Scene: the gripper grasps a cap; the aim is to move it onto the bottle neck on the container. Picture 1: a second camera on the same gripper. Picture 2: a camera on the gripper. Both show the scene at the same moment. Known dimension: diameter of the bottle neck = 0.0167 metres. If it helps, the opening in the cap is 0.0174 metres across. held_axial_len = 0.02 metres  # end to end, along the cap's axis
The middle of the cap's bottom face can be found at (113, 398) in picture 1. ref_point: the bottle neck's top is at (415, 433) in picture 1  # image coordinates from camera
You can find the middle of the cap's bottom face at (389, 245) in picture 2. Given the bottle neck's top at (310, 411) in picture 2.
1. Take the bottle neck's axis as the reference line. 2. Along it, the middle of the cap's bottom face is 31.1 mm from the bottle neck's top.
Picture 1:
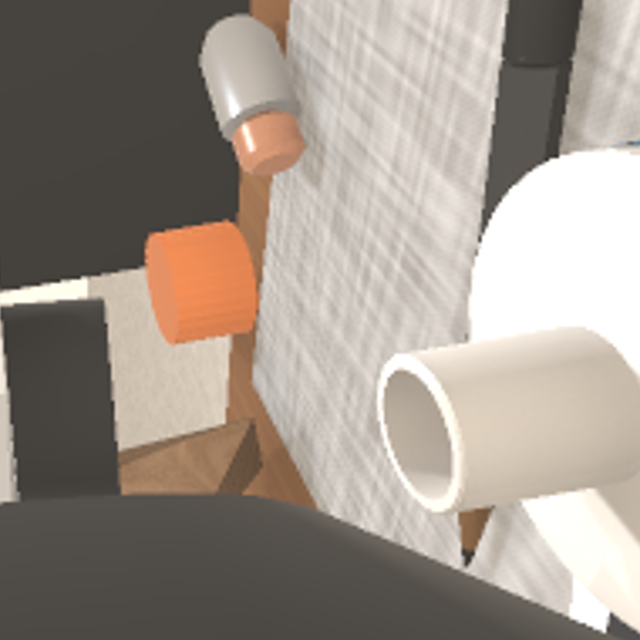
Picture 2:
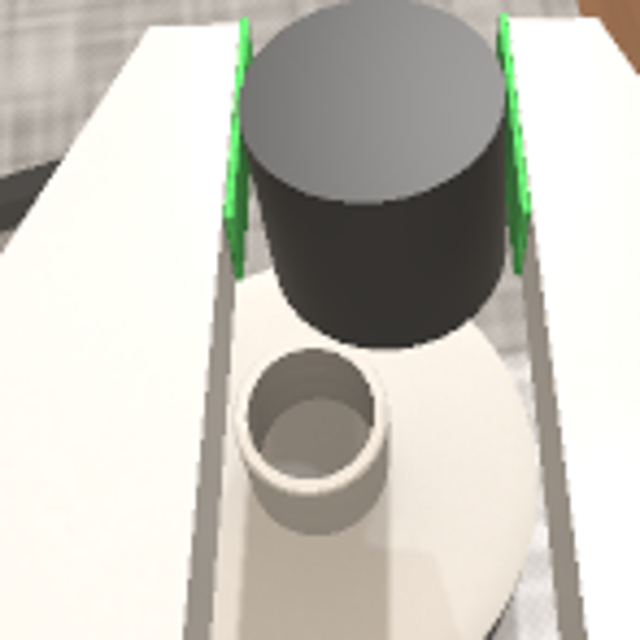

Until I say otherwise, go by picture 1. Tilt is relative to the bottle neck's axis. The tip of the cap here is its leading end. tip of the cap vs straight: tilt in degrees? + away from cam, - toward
-8.8°
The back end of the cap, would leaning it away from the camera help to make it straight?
No
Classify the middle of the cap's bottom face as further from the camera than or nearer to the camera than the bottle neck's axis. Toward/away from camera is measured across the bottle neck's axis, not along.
nearer
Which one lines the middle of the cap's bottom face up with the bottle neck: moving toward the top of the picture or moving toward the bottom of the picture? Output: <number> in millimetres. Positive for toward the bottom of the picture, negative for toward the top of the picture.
9
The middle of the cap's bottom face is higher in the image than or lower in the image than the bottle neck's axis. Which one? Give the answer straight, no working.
higher
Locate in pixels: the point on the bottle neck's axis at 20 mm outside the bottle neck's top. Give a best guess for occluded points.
(228, 466)
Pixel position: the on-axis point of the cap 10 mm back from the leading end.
(14, 404)
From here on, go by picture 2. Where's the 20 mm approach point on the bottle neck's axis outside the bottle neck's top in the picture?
(299, 346)
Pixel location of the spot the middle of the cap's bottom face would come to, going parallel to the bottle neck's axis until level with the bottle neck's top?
(389, 364)
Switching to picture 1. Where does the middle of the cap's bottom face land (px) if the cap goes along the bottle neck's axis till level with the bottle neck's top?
(413, 346)
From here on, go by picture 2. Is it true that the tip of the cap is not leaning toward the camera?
No
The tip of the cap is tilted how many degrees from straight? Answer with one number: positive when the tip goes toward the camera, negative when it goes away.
+10.7°
